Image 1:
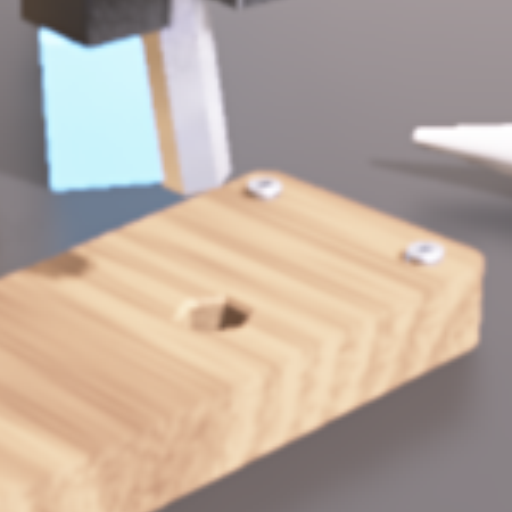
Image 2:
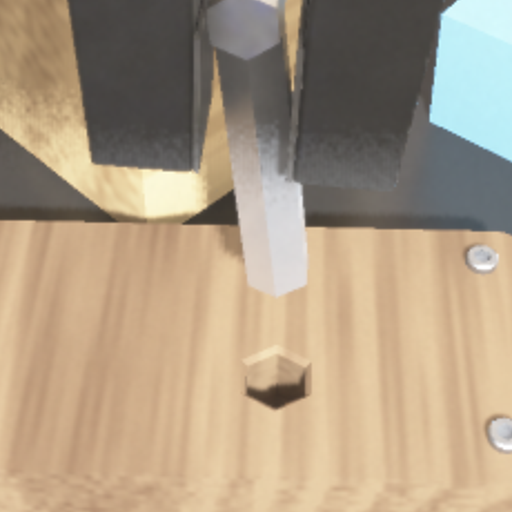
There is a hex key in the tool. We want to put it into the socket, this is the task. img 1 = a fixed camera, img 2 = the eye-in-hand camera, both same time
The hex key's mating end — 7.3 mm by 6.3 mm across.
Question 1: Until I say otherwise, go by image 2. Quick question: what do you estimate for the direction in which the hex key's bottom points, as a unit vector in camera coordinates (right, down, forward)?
[0.09, 0.79, 0.61]
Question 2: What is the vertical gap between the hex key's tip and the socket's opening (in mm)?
14.8
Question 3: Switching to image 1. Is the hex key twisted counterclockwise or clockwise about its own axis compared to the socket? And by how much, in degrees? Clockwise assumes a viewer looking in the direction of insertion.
3° clockwise
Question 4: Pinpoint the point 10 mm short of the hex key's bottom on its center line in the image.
(184, 93)
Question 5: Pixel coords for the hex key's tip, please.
(197, 182)
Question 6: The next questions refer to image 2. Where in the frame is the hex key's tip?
(278, 276)
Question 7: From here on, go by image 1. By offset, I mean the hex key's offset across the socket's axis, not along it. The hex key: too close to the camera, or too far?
Too far
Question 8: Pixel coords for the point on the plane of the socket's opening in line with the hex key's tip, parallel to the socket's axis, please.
(200, 306)
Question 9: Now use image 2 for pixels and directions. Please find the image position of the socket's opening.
(276, 377)
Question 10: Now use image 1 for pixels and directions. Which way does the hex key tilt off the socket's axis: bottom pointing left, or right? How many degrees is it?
7° right
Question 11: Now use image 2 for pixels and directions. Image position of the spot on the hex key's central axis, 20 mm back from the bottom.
(261, 130)
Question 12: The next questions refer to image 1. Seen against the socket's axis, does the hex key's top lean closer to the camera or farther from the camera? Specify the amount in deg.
1° closer
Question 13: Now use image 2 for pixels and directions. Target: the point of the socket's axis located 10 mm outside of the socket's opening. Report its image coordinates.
(276, 321)
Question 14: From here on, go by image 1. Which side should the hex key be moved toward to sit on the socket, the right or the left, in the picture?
right
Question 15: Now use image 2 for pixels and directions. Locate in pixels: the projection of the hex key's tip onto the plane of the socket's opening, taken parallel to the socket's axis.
(277, 360)
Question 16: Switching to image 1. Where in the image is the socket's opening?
(213, 313)
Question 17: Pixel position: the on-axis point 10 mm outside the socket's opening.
(211, 230)
